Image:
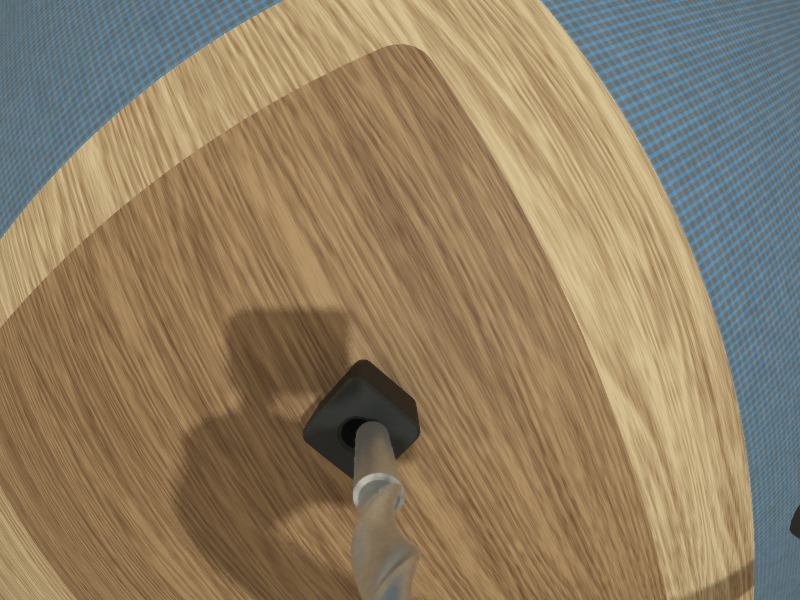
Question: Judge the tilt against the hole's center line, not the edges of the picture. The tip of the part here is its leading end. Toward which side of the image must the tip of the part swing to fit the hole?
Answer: Right

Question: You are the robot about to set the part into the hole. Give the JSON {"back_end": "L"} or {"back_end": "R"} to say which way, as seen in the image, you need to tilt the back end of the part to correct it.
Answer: {"back_end": "L"}

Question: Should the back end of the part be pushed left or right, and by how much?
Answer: Left, 3.3°

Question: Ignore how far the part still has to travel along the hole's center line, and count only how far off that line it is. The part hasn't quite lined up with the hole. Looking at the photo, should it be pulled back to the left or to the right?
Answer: It should be pulled back to the left.

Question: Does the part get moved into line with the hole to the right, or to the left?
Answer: left

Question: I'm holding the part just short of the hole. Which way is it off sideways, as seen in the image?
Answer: Right.

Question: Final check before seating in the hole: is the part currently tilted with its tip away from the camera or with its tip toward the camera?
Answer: It is tilted with its tip 8.5° away from the camera.

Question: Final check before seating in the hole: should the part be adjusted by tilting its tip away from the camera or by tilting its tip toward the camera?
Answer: It should be adjusted by tilting its tip 8.5° toward the camera.

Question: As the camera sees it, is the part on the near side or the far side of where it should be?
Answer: the near side
